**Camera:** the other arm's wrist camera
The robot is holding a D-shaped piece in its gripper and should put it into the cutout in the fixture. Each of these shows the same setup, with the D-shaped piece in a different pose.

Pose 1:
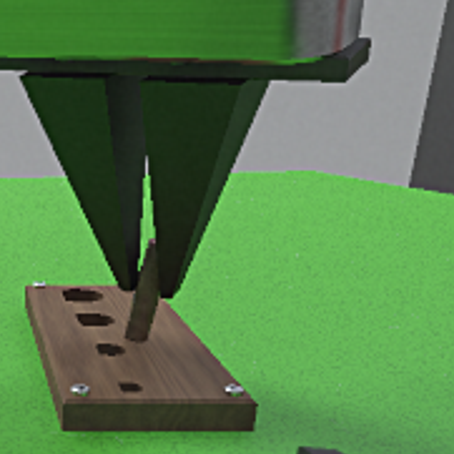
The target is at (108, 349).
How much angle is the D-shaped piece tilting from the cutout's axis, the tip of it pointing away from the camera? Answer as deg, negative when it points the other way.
-2
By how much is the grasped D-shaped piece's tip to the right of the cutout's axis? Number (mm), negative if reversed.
8
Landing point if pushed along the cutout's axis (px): (131, 340)
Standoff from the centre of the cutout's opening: 1 mm

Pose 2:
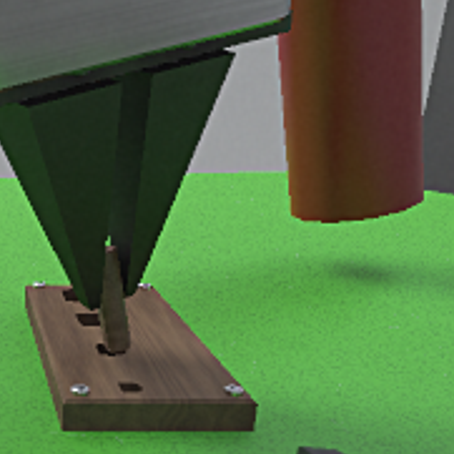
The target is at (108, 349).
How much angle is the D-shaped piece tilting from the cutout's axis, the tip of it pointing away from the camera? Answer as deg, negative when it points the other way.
3
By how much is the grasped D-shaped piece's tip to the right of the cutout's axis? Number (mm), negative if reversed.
2
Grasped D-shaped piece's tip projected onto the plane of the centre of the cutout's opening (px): (115, 349)
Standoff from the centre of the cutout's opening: 1 mm

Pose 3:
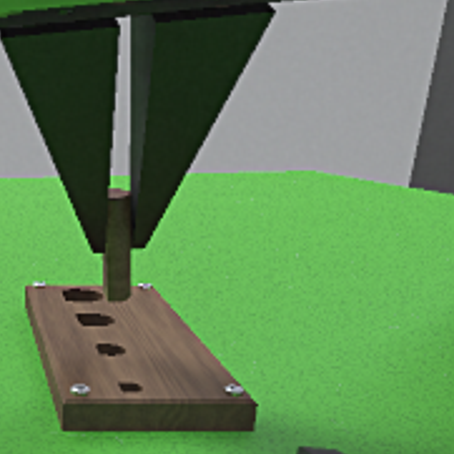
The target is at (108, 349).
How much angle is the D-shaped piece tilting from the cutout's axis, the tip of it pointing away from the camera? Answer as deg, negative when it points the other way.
9
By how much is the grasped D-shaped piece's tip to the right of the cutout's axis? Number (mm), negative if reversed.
1
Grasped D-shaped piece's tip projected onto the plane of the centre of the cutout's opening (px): (110, 353)
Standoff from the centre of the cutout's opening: 19 mm

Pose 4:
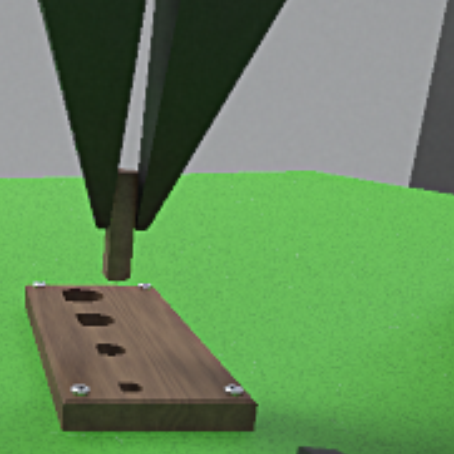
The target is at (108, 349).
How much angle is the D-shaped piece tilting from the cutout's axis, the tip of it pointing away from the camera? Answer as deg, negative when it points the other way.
0
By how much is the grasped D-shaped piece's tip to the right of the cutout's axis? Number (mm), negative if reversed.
0
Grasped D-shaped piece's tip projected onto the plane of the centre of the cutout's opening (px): (108, 349)
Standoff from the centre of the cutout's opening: 24 mm

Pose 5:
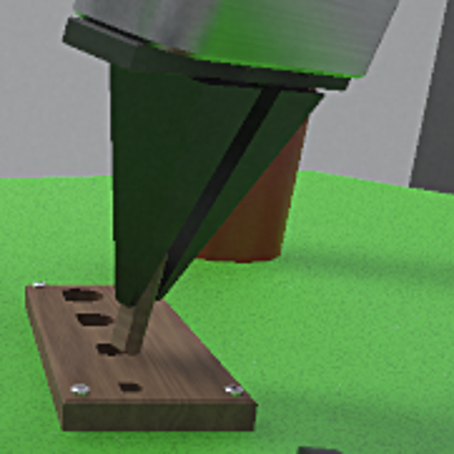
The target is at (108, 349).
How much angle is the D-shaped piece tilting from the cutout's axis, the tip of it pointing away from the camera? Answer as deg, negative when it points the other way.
-3
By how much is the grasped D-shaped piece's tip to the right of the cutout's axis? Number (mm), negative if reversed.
5
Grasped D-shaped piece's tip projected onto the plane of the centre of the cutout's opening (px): (123, 352)
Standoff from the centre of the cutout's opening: 1 mm

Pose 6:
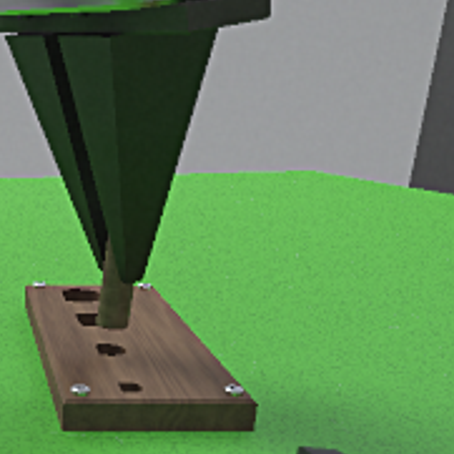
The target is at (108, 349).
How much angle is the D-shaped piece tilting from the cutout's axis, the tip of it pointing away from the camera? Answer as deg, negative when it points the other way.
-1
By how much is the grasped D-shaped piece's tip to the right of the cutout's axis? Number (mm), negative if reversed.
1
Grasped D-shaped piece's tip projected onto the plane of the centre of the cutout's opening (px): (109, 353)
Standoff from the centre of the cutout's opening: 9 mm
